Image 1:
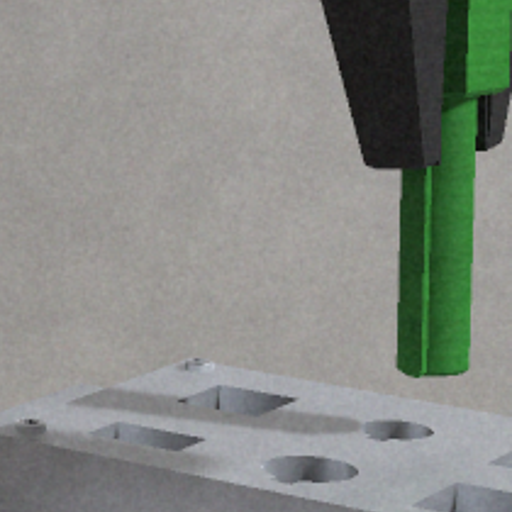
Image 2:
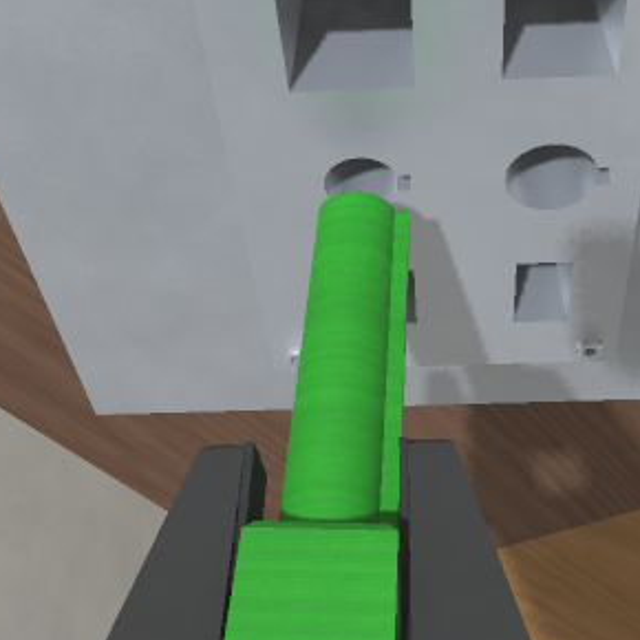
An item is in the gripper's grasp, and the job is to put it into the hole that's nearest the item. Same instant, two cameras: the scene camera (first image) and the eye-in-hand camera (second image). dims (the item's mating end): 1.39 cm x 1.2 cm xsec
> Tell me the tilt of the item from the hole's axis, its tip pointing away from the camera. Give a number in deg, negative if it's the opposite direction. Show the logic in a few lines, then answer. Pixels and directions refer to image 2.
If it were straight, the item would be seen about 48° from end-on
It's seen about 53° from end-on
Its back end leans 53 - 48 = 5° away from the camera, so its tip points toward the camera
Answer: -5

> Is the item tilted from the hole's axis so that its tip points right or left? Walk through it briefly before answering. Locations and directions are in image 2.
Tip at (358, 212)
50 mm back along its center line: (325, 583)
If it were straight, that would be at (343, 569)
The difference has a component of 17.7 px left
At about 9.22 px/mm, that's 17.7 / 9.22 = 1.9 mm
Its back end leans asin(1.9 / 50) = 2° that way, so its tip points right
Answer: Right

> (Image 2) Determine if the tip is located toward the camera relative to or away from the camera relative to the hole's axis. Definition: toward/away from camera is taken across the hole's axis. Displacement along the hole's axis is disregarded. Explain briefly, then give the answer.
Image 2: tip at (358, 212), hole at (361, 184)
Image 1: tip at (432, 371), hole at (396, 429)
Let g be the gap along the axis, d the offset away from image 2's camera, and s the offset to the right in image 2
s ≈ -0.4 mm
In image 2 it looks 4.2 mm out along the axis: 0.73 g + 0.69 d = 4.2
In image 1 it looks 5.2 mm across the axis (right is positive): -0.86 d - 0.5 s = 5.2
Solving: g = 11.2 mm, d = -5.8 mm
Answer: Toward
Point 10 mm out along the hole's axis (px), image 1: (400, 373)
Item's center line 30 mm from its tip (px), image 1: (437, 193)
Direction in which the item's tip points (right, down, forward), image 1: [0.03, 0.98, 0.20]
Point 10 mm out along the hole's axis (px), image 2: (359, 231)
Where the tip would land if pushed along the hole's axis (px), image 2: (360, 159)
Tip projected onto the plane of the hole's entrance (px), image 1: (427, 436)
